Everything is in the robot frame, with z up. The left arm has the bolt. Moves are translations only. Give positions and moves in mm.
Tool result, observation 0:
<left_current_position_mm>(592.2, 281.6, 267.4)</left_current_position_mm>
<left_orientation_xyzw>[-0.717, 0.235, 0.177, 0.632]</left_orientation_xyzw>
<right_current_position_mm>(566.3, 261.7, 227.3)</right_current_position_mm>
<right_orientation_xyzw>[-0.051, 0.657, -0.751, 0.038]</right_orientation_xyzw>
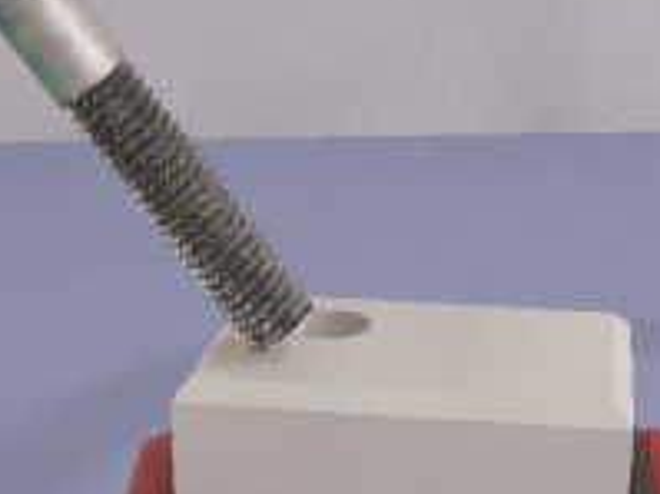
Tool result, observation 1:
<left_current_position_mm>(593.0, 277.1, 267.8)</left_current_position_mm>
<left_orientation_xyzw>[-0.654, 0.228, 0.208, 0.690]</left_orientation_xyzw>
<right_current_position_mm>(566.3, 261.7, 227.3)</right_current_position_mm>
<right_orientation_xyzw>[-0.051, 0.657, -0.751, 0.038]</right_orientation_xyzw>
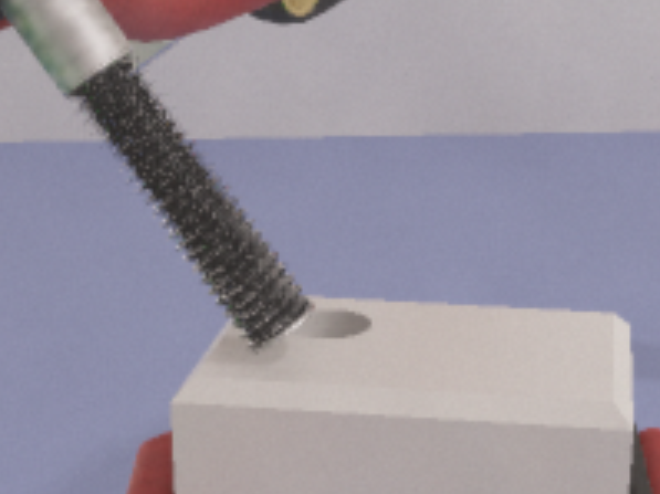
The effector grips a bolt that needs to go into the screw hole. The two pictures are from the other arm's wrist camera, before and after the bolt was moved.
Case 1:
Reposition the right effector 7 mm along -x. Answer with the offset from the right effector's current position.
(-7.0, 0.0, 0.0)

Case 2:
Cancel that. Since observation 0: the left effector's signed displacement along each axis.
(0.8, -4.5, 0.4)
